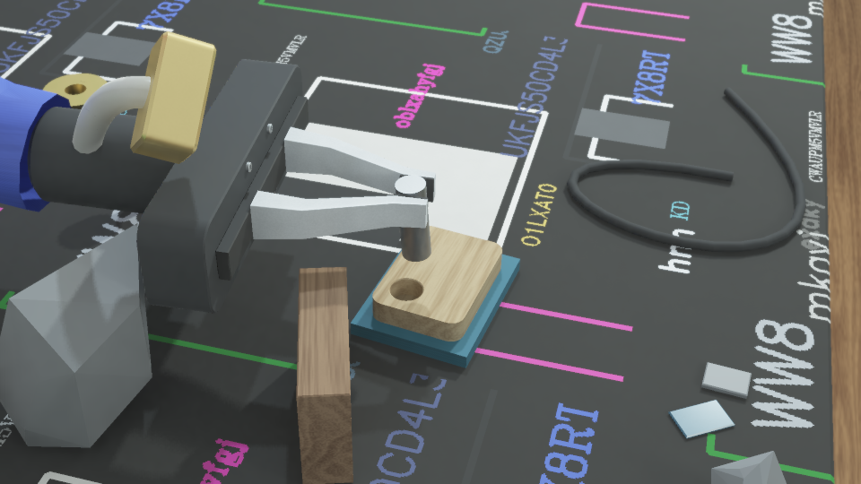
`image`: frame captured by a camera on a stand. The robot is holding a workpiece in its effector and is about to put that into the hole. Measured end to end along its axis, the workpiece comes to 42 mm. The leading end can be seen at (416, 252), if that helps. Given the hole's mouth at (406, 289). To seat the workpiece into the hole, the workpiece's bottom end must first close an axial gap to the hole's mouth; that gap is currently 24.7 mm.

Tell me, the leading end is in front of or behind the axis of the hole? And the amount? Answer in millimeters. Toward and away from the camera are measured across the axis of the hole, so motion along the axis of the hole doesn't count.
in front, 0.4 mm
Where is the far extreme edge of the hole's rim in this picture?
(406, 278)
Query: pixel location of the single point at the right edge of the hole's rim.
(422, 289)
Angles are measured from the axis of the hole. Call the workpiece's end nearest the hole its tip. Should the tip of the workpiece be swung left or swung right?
It should be swung left.
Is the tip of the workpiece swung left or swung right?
It's swung right.
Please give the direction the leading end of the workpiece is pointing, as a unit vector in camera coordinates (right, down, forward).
[0.06, 0.77, 0.63]
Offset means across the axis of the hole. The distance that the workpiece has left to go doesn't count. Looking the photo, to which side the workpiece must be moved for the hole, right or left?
Left
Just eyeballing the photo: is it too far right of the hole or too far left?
It's too far right.
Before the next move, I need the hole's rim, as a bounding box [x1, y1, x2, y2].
[389, 278, 422, 300]
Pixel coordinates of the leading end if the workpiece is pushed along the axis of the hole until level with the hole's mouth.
(416, 289)
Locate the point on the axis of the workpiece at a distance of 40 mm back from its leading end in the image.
(410, 187)
